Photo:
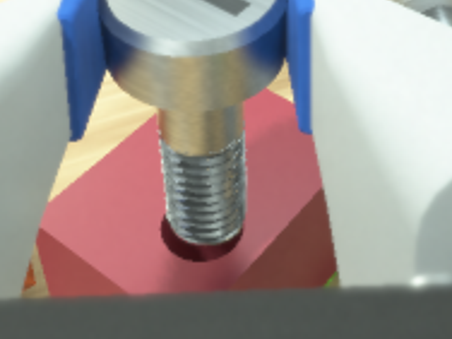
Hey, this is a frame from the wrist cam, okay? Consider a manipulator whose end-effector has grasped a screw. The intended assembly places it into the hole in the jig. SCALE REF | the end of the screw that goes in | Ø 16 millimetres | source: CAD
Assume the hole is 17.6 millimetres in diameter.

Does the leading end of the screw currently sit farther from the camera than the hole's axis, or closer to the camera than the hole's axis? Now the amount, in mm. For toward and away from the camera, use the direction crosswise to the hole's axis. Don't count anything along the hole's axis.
closer, 4.6 mm
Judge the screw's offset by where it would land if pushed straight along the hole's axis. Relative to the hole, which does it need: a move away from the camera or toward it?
away
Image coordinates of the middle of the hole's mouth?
[202, 226]
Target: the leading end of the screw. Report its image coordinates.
[207, 214]
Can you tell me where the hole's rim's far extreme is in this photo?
[200, 193]
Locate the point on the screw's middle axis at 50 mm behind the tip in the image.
[194, 20]
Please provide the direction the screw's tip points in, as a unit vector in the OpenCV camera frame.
[0.01, 0.79, 0.62]
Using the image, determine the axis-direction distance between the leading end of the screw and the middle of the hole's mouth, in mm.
9.6 mm
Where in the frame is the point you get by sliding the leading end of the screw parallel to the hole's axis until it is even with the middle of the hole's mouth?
[209, 244]
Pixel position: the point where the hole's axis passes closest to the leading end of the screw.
[200, 197]
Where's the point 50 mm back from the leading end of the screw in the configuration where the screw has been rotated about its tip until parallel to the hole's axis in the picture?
[194, 20]
